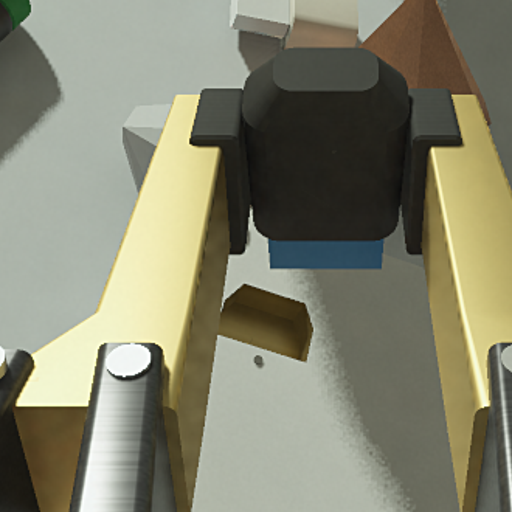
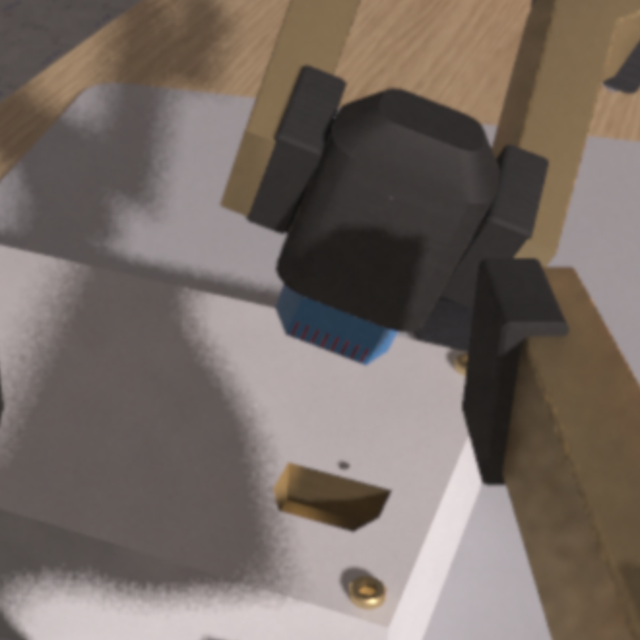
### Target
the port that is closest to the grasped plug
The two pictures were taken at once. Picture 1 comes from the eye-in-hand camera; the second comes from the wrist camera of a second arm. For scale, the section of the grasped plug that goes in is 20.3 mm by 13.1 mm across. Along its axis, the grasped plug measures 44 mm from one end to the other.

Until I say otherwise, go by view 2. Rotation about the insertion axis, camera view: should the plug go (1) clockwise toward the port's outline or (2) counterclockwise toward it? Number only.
1

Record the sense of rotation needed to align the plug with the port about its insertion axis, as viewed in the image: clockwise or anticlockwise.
clockwise

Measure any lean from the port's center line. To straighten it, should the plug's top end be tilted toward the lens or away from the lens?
Away from the lens, 9 degrees.

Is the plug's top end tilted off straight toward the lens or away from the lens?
Toward the lens, 9 degrees.

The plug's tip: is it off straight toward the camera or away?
Away, by 9°.

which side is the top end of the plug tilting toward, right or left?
right

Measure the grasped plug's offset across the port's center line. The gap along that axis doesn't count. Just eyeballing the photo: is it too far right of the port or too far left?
It's too far left.
